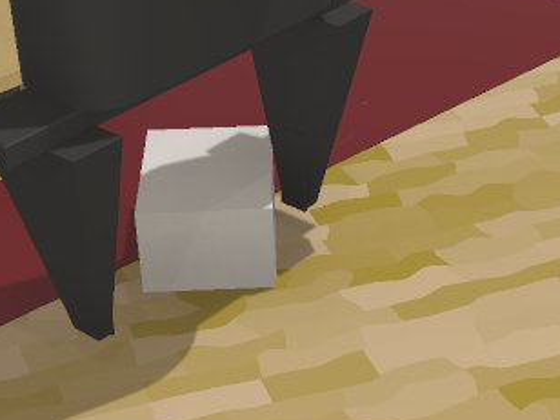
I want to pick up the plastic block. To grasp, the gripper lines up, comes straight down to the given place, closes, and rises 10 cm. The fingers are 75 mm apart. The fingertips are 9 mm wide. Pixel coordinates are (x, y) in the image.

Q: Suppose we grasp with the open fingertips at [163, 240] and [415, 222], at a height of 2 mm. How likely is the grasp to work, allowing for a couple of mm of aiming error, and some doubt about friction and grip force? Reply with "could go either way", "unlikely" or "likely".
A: unlikely
